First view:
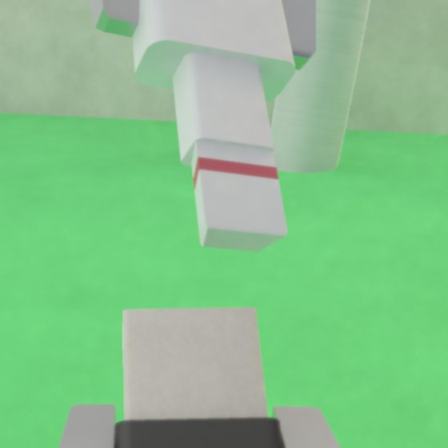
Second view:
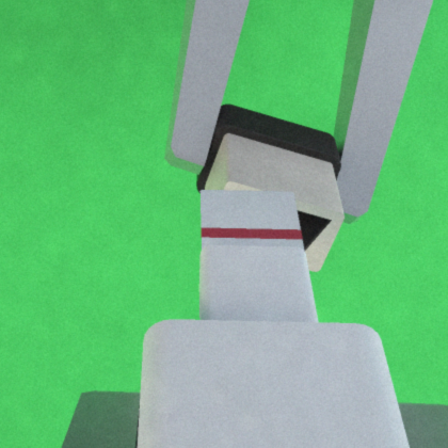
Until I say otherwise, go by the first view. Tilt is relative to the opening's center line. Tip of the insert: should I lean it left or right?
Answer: Left.
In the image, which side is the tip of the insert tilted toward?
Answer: Right
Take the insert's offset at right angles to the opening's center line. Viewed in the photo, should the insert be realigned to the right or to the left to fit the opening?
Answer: Left
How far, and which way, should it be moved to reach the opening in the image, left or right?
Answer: 9.0 mm left
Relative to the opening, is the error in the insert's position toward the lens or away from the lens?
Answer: Toward the lens
